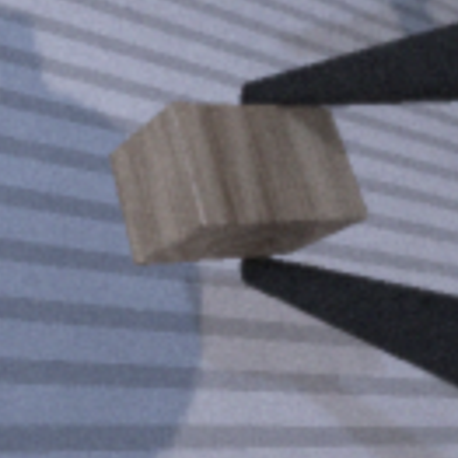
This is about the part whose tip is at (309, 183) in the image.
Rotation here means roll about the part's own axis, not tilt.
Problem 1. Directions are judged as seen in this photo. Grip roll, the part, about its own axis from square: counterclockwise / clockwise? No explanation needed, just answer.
Counterclockwise
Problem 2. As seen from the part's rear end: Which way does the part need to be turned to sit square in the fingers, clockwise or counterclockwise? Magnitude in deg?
Clockwise, 26°
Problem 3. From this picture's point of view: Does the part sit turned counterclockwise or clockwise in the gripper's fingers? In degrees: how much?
Counterclockwise, 26°
